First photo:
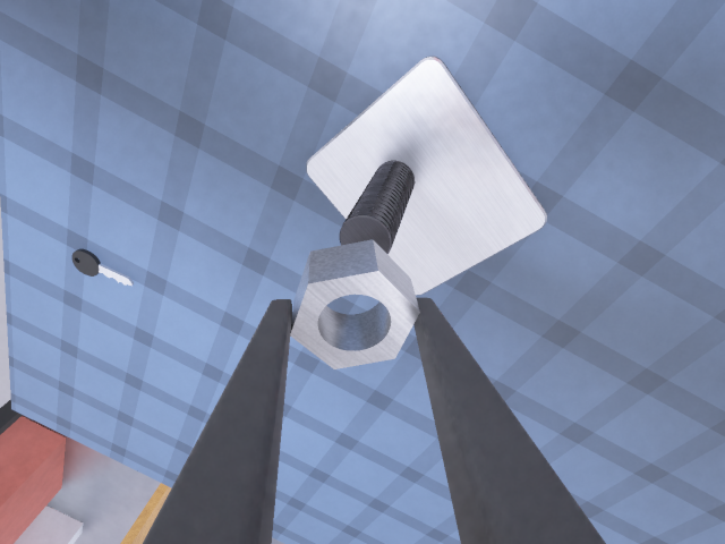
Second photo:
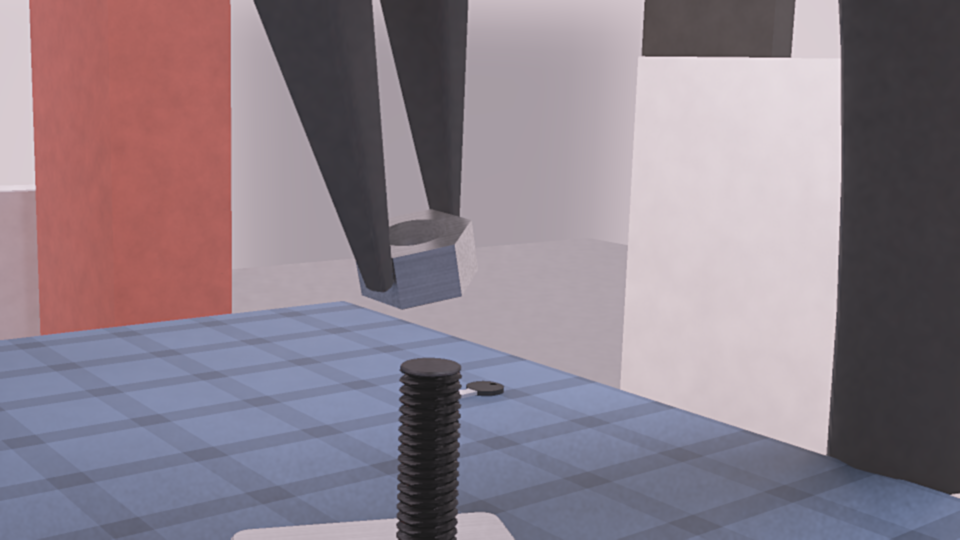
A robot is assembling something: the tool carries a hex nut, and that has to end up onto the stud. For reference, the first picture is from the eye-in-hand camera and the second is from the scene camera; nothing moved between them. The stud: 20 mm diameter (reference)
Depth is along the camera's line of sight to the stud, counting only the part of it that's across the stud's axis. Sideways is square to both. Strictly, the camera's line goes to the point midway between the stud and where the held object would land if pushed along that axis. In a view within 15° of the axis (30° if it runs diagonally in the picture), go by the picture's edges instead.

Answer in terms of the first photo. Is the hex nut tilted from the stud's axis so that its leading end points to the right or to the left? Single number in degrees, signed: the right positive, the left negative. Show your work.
Leading end at [351, 288]
10 mm back along its center line: [353, 308]
If it were straight, that would be at [343, 307]
The difference has a component of 9.6 px to the right
At about 3.42 px/mm, that's 9.6 / 3.42 = 2.8 mm
Its back end leans asin(2.8 / 10) = 16° that way, so its leading end points to the left
So: -16

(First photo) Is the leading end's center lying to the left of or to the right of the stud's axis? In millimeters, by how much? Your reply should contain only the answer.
3.0 mm right

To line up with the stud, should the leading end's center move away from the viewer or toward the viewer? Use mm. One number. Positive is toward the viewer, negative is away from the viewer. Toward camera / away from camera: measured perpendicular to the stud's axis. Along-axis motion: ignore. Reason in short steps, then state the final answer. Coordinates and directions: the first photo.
The first photo: leading end at [351, 288], stud at [364, 240]
The second photo: leading end at [420, 283], stud at [431, 364]
Let g be the gap along the axis, d the offset away from the first photo's camera, and s the offset to the right in the first photo
s ≈ 3.0 mm
In the first photo it looks 15.1 mm out along the axis: 0.5 g + 0.86 d - 0.02 s = 15.1
In the second photo it looks 25.0 mm out along the axis: 0.97 g + 0.19 d - 0.16 s = 25.0
Solving: g = 25.7 mm, d = 2.7 mm
So: 2.7
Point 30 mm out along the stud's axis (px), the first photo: [342, 286]
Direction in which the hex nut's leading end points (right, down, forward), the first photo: [-0.07, -0.56, 0.83]
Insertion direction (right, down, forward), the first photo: [0.22, -0.52, 0.82]
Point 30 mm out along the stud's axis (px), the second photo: [433, 269]
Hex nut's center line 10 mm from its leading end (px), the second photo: [415, 253]
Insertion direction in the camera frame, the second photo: [-0.03, 0.99, 0.17]
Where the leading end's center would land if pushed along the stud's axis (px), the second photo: [418, 364]
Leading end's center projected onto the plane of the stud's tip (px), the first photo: [369, 249]
